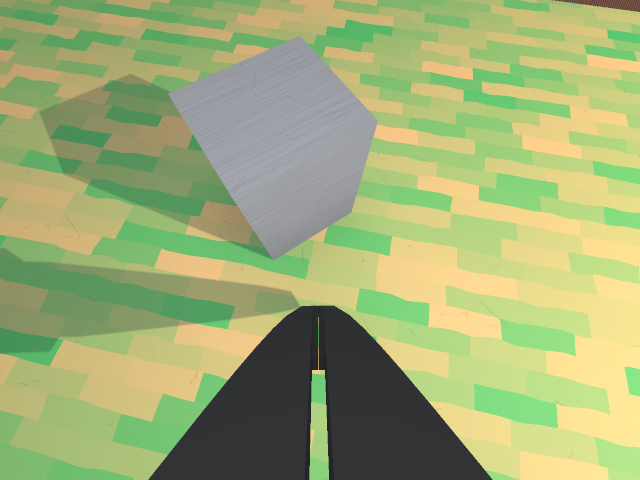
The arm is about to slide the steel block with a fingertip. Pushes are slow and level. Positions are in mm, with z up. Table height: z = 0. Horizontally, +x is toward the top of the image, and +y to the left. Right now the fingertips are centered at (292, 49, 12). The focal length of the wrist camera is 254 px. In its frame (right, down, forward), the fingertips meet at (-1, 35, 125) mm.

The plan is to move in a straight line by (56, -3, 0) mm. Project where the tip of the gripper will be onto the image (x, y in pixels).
(323, 208)

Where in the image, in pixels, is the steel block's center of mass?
(284, 169)

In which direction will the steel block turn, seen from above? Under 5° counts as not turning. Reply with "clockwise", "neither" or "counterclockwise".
counterclockwise
